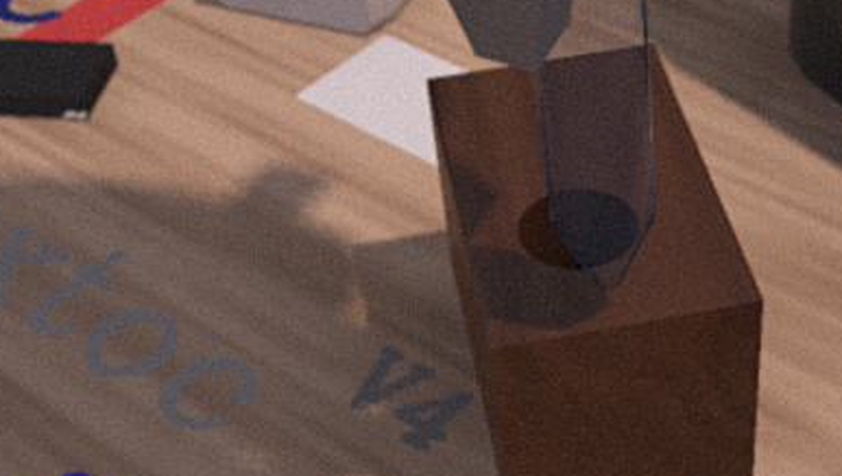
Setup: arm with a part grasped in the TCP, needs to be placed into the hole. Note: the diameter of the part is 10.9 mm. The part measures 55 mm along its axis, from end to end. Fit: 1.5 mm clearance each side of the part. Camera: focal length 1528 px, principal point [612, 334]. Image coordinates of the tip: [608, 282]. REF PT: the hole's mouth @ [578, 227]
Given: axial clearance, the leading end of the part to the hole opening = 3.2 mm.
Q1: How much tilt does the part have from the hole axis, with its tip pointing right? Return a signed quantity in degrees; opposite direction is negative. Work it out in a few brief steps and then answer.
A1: Tip at [608, 282]
30 mm back along its center line: [590, 47]
If it were straight, that would be at [598, 48]
The difference has a component of 8.6 px left
At about 10.67 px/mm, that's 8.6 / 10.67 = 0.8 mm
Its top leans asin(0.8 / 30) = 2° that way, so its tip points right
Answer: 2

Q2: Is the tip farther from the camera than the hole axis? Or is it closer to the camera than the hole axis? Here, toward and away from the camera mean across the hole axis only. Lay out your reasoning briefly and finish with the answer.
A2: Tip at [608, 282], hole at [578, 227]
Gap along the axis ≈ 3.2 mm
Pushed straight in, it lands at [609, 303]
Its miss has a component of 76.8 px closer to the camera
Scale that way ≈ 6.06 px/mm
Offset = 76.8 / 6.06 = 12.7 mm
Answer: closer

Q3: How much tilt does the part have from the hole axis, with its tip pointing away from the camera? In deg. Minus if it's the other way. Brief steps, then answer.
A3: Tip at [608, 282]
30 mm back along its center line: [590, 47]
If it were straight, that would be at [598, 48]
The difference has a component of 2.0 px farther from the camera
At about 6.18 px/mm, that's 2.0 / 6.18 = 0.3 mm
Its top leans asin(0.3 / 30) = 1° that way, so its tip points closer to the camera
Answer: -1

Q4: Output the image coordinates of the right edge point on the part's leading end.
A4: [621, 281]

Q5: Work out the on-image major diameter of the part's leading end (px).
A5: 25 px

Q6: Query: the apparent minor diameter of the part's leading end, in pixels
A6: 17 px

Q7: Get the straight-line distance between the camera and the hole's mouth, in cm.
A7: 17.6 cm

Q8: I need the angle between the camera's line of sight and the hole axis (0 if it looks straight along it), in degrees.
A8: 49 deg
